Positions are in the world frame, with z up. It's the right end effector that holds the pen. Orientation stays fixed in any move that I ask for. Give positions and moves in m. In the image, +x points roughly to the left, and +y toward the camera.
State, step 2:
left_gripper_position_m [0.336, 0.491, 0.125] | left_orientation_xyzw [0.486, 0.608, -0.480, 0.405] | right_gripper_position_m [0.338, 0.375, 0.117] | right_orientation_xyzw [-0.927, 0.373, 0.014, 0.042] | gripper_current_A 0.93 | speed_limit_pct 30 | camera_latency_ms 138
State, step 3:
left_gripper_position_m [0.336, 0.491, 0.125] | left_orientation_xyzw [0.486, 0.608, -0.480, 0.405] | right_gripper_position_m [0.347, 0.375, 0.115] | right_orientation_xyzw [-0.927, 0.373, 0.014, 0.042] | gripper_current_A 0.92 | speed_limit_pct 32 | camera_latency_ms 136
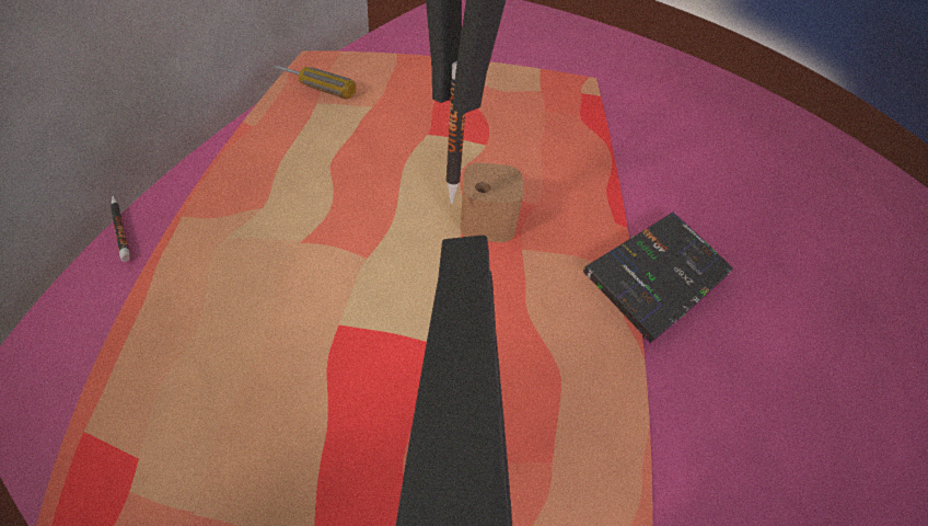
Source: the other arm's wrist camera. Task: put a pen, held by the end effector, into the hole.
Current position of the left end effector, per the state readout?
[0.336, 0.491, 0.125]

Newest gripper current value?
0.92 A

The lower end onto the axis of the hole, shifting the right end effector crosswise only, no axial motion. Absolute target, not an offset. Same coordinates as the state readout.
[0.327, 0.353, 0.115]
